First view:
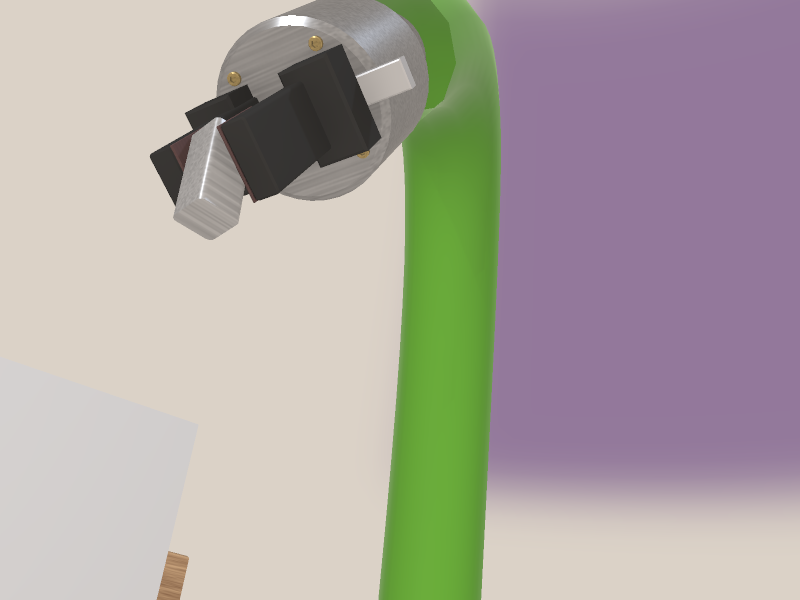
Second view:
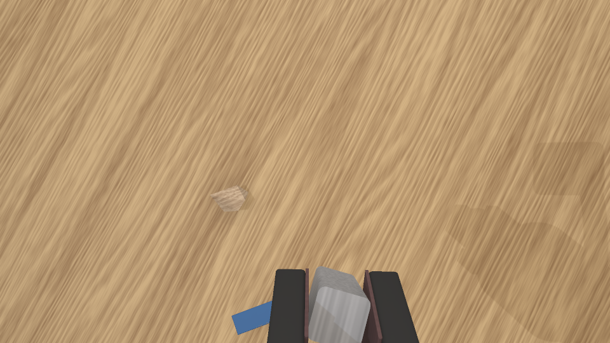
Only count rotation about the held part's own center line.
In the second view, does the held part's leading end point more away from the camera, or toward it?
Away
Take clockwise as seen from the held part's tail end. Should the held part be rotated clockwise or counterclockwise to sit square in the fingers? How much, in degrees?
14° counterclockwise
